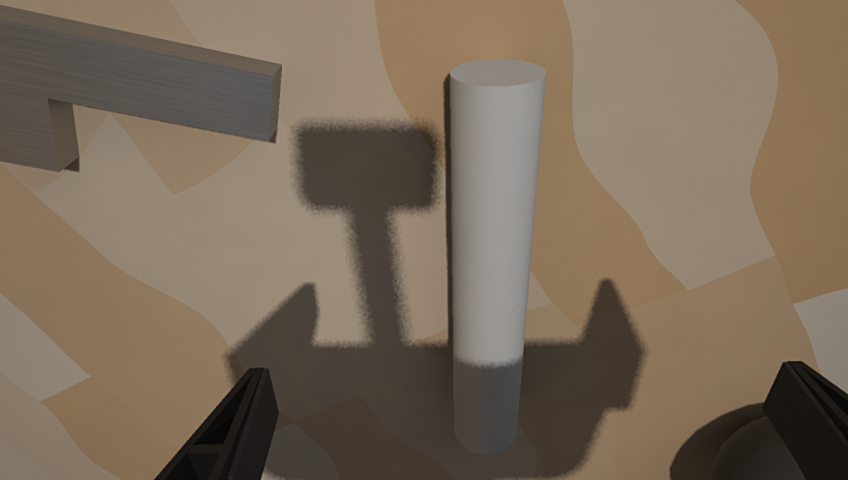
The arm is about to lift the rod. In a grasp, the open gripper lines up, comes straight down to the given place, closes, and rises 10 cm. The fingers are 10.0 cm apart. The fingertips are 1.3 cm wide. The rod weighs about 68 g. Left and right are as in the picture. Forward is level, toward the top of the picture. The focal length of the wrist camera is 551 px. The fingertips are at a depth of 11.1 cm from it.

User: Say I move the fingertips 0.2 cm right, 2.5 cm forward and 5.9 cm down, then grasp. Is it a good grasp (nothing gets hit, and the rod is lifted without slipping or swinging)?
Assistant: No.

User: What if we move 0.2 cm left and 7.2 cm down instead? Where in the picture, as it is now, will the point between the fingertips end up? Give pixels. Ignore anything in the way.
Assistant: (482, 210)

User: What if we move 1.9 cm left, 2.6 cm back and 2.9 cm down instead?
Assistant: (425, 372)

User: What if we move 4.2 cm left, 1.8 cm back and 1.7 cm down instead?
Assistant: (331, 386)

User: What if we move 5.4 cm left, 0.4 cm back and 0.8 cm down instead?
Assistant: (267, 373)

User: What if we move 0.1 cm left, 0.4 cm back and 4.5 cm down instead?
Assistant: (492, 271)

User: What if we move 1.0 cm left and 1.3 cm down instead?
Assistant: (468, 342)

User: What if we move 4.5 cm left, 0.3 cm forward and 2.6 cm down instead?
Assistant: (319, 296)
